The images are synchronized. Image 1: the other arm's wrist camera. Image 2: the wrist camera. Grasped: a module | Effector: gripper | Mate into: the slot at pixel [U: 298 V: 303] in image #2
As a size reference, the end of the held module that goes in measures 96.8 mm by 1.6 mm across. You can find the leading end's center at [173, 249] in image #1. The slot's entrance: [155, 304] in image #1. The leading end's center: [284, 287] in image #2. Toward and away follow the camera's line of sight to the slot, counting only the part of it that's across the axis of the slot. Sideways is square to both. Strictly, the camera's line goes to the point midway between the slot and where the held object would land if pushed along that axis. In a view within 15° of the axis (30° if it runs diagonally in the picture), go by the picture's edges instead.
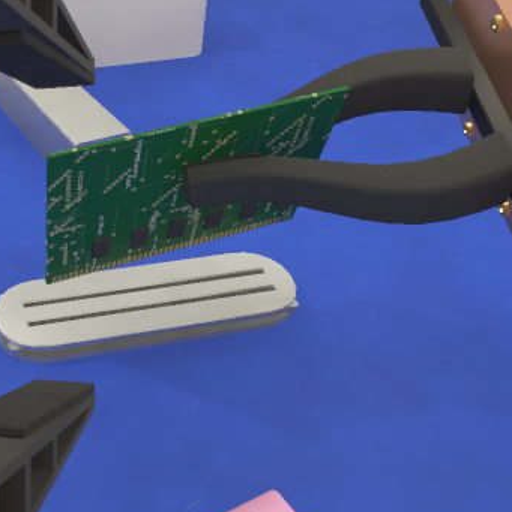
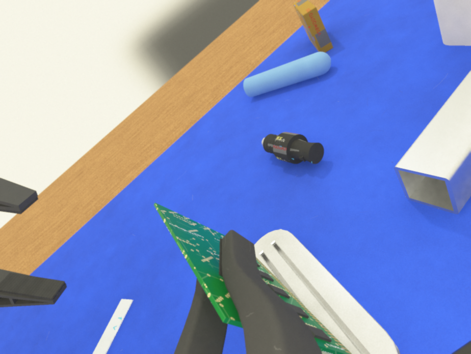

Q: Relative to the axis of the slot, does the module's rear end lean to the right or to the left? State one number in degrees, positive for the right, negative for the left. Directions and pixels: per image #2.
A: -17
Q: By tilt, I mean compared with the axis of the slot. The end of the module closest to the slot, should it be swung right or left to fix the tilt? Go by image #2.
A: It should be swung left.
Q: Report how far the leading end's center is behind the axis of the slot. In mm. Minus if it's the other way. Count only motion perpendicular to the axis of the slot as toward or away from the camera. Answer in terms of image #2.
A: -5.5
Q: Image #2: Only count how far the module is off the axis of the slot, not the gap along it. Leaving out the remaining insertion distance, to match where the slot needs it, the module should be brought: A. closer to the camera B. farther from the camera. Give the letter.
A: B
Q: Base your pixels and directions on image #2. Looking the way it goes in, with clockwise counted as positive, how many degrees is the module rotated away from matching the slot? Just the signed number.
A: -7
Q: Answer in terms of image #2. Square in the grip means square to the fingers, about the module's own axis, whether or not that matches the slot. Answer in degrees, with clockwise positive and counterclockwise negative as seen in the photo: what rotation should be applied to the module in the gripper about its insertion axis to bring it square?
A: +19°
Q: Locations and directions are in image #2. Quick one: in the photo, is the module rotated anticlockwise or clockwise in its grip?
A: It's rotated anticlockwise in its grip.
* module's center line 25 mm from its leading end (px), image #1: [184, 205]
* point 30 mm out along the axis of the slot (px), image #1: [160, 241]
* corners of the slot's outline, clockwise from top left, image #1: [32, 320], [269, 285], [272, 289], [33, 325]
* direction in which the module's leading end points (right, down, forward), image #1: [-0.04, 0.60, 0.80]
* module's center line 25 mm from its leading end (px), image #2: [248, 272]
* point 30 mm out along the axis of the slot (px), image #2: [273, 276]
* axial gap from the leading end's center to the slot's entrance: 25.1 mm
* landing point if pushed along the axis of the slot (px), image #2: [305, 309]
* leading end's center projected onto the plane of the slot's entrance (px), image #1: [168, 301]
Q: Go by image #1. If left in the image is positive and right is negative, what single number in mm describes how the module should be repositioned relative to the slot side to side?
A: +4.8 mm
